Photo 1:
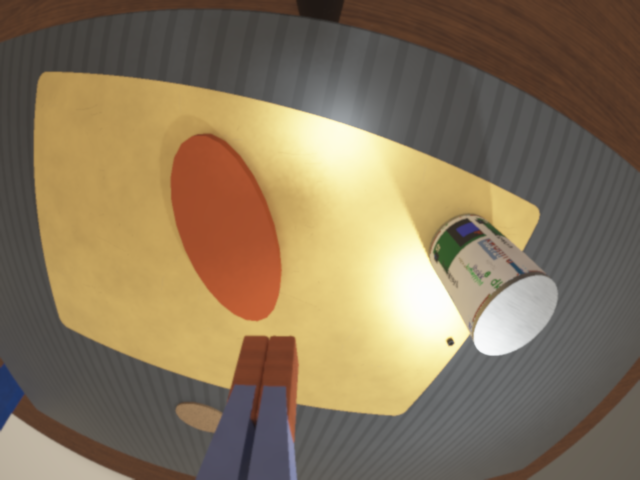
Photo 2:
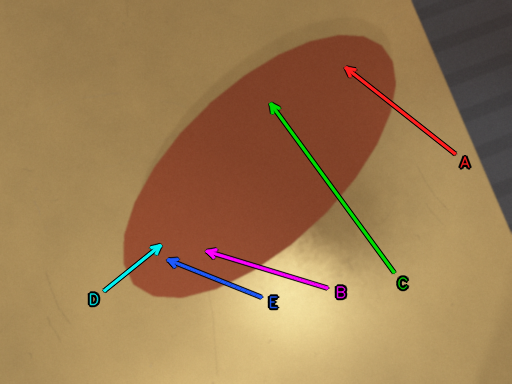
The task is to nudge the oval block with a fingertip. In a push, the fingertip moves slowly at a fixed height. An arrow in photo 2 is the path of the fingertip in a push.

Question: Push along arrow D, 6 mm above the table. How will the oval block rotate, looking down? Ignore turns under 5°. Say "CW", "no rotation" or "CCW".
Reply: no rotation
